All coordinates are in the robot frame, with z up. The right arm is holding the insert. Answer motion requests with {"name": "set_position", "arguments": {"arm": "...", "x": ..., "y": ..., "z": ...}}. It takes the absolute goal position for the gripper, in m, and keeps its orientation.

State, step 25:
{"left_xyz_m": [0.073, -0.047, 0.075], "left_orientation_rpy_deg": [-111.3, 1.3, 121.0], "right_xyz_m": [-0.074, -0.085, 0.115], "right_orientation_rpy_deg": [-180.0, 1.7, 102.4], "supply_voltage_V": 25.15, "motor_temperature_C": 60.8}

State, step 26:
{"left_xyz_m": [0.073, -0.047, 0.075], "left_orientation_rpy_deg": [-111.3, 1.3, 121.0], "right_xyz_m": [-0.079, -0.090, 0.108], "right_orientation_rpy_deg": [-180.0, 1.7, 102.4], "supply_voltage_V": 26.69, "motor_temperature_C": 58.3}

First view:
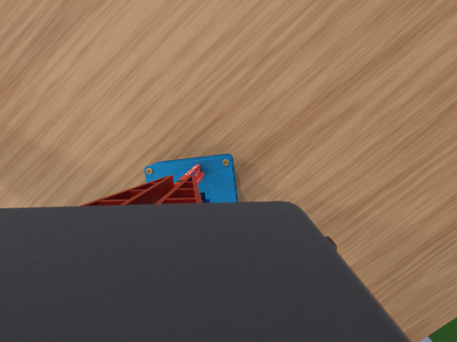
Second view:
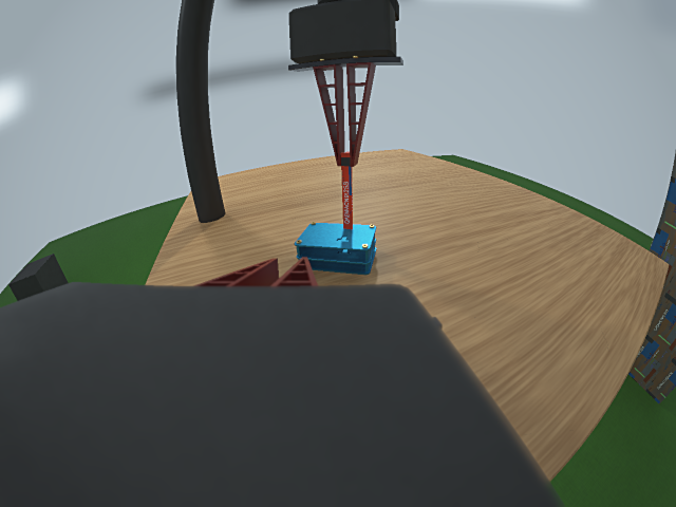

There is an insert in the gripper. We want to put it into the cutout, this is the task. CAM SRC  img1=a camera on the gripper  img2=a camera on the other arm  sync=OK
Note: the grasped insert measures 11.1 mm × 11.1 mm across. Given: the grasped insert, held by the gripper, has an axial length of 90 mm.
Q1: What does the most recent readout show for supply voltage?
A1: 26.69 V
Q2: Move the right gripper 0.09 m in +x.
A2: {"name": "set_position", "arguments": {"arm": "right", "x": 0.011, "y": -0.090, "z": 0.108}}
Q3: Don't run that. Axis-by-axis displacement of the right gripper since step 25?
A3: [-0.005, -0.005, -0.007]
